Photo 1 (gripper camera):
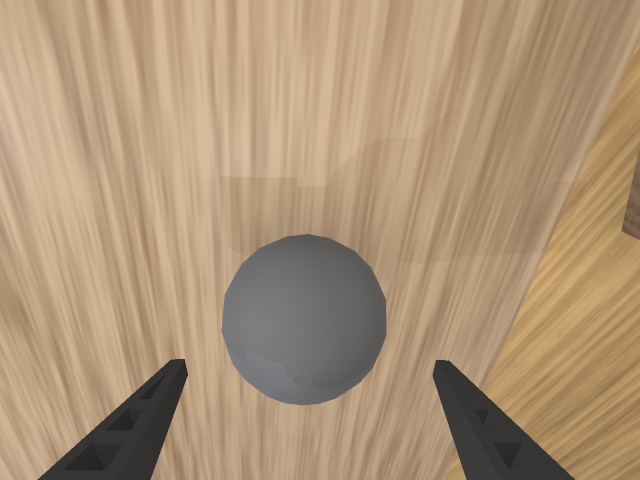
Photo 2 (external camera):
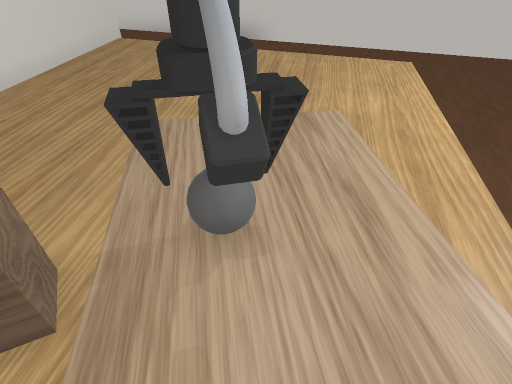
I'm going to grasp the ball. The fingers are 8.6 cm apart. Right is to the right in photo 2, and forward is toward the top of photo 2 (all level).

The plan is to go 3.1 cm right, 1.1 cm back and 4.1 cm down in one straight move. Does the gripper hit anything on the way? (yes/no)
yes
